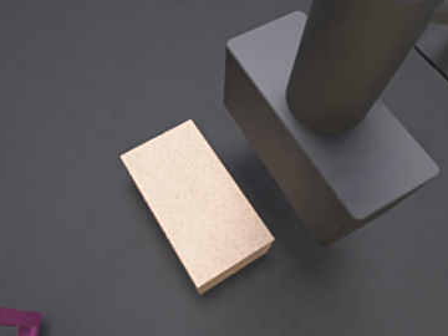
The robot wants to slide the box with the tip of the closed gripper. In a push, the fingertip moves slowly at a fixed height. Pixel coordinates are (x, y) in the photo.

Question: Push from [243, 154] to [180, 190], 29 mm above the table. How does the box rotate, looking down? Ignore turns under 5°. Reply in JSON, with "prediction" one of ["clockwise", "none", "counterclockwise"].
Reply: {"prediction": "counterclockwise"}
